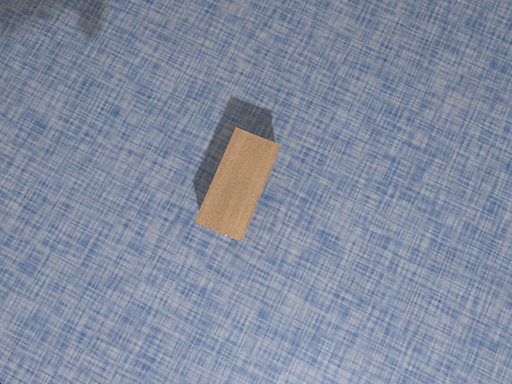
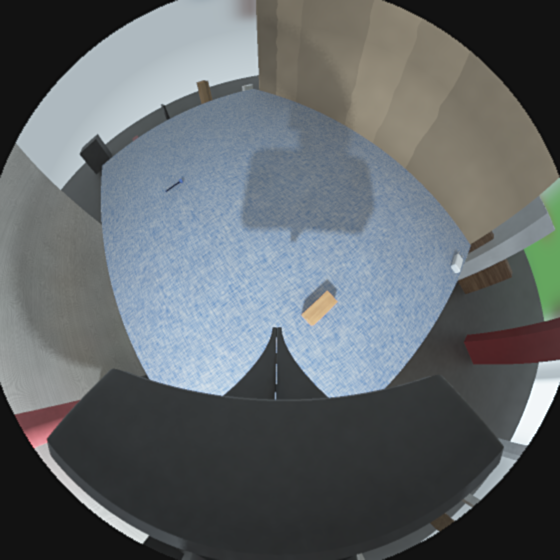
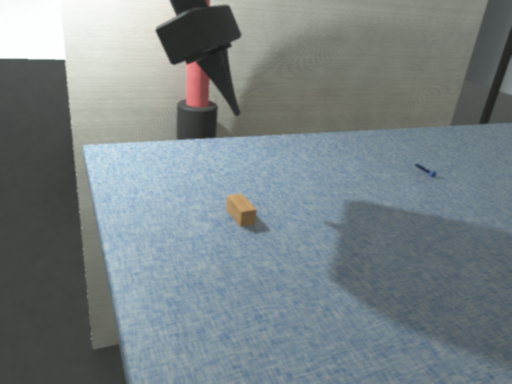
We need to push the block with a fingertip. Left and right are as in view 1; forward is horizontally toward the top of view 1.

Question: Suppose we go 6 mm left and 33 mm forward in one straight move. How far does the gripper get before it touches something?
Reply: All the way
